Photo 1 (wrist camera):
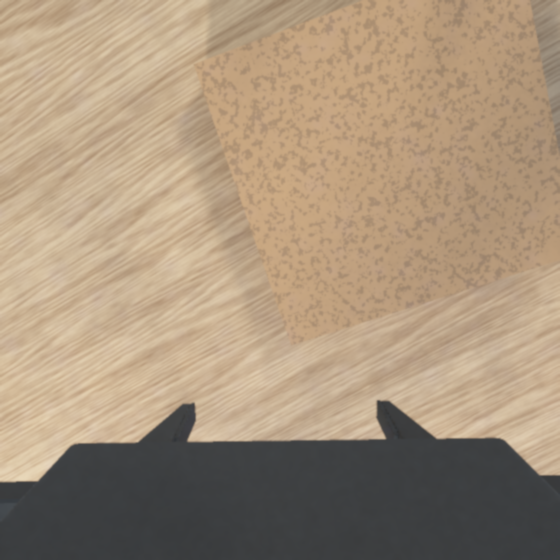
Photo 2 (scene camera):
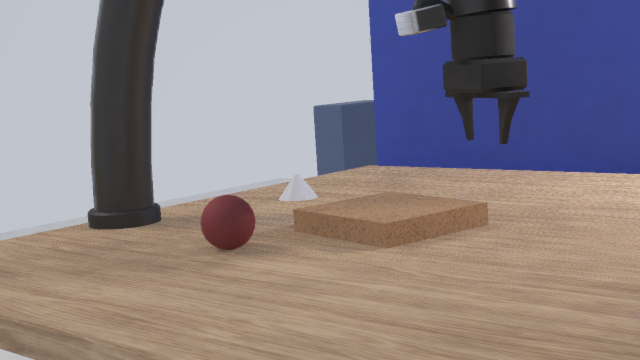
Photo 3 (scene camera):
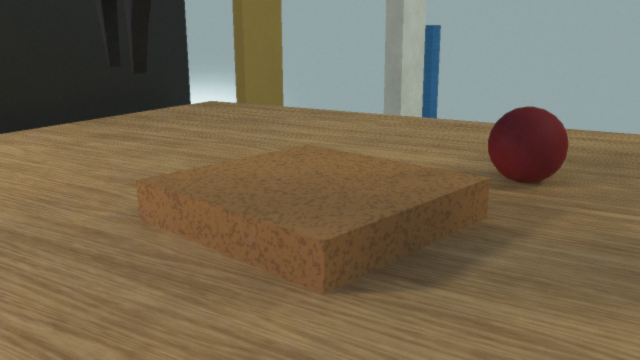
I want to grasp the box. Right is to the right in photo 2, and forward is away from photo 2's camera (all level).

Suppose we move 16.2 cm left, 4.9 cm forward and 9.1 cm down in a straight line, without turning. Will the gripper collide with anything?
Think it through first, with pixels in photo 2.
Path of the gripper's tip: (486, 141) to (337, 227)
Height above the table: 9.0 cm to -0.1 cm
After 13.7 cm, a finger hits the box at (364, 201).
Answer: Yes.
